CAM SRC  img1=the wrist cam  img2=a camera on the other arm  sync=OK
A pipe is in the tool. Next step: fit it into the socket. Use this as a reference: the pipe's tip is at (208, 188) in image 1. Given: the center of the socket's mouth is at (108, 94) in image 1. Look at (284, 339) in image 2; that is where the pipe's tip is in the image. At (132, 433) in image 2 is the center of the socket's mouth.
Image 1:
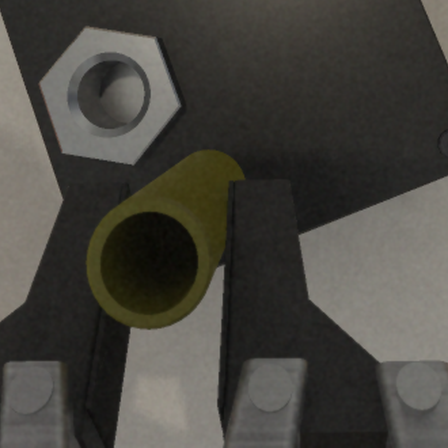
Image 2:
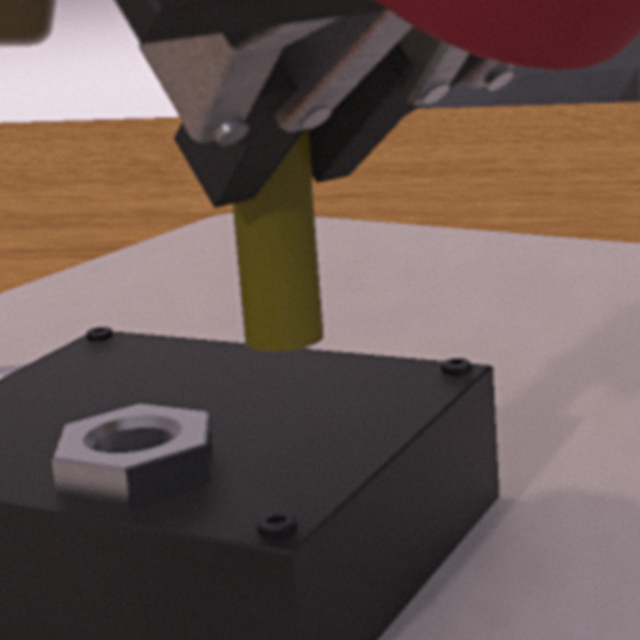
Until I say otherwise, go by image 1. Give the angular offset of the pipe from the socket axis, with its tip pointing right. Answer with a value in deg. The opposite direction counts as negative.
-1
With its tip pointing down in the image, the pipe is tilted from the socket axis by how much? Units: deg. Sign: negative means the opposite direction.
1
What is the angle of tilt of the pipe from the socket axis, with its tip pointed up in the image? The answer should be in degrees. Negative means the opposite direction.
-1
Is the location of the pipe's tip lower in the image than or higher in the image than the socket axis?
lower
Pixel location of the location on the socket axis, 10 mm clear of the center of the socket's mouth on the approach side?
(95, 96)
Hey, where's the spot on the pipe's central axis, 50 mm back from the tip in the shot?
(160, 248)
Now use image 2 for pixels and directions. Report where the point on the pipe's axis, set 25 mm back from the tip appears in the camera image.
(271, 191)
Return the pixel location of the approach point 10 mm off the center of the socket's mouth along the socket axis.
(125, 377)
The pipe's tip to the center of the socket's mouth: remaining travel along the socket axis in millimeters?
14 mm
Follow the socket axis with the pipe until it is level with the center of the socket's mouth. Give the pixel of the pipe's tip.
(291, 416)
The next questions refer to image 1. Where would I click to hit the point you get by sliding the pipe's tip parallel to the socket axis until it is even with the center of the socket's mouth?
(217, 177)
